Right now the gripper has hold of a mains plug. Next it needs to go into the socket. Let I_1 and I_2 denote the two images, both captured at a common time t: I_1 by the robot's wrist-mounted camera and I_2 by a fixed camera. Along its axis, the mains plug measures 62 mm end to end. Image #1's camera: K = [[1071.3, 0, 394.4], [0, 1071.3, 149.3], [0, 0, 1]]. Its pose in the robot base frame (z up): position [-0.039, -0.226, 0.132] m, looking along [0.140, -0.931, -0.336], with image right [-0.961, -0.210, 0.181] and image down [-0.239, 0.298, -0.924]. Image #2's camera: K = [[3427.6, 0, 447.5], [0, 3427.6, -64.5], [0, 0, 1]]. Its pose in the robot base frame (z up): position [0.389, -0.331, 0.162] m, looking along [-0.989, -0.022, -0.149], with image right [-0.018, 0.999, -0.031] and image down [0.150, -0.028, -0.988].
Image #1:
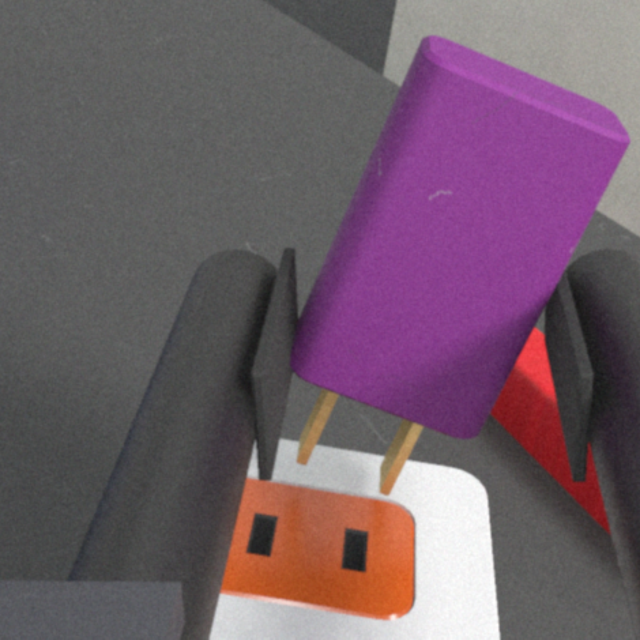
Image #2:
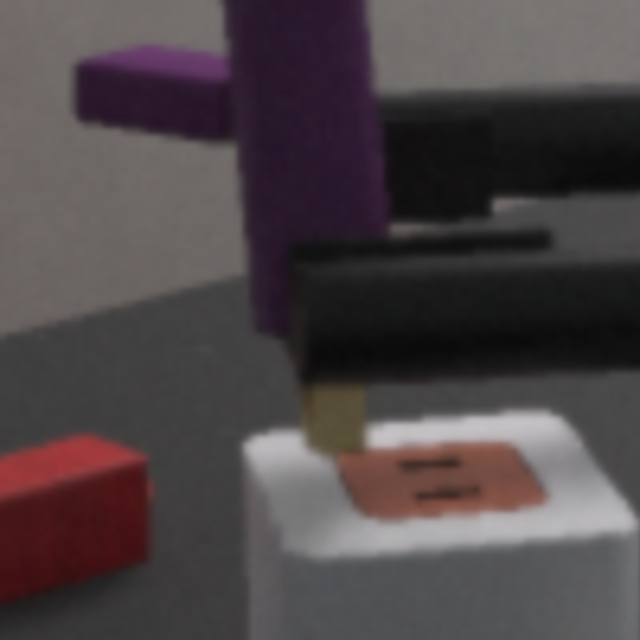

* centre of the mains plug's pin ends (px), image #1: x=343, y=467
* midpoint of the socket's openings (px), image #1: x=308, y=541
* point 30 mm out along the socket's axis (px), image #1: x=345, y=350
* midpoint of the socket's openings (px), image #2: x=439, y=478
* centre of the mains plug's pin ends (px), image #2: x=336, y=451
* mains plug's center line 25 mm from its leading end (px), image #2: x=317, y=249
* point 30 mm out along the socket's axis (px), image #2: x=431, y=242
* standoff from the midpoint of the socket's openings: 3.6 mm
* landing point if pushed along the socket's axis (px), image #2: x=337, y=479
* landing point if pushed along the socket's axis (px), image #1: x=338, y=488
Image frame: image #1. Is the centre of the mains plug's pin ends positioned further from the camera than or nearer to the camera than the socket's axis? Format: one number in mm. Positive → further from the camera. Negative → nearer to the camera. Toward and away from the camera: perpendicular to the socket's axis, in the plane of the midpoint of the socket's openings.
12.4
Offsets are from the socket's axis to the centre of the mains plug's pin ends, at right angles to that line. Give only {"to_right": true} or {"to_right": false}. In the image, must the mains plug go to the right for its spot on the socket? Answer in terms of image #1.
{"to_right": false}
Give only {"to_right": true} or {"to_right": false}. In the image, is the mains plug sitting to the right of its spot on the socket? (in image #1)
{"to_right": true}
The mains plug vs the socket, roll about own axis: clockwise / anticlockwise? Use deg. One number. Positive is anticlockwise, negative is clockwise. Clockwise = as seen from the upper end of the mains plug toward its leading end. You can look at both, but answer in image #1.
0.3
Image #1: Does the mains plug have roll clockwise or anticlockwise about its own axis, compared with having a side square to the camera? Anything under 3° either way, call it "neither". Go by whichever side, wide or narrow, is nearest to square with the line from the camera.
anticlockwise
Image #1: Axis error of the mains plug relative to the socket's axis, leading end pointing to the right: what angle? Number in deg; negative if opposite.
-12.5
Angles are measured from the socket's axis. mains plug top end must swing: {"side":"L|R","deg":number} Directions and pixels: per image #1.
{"side":"L","deg":12.5}
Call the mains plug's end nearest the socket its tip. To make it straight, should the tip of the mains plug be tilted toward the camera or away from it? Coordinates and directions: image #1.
The tip should be tilted 2.4° away from the camera.
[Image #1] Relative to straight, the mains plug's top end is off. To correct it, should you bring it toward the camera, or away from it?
toward
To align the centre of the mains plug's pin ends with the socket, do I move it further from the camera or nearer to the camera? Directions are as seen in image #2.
nearer
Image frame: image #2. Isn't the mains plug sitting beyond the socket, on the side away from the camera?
Yes
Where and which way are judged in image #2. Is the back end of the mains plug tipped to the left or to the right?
left
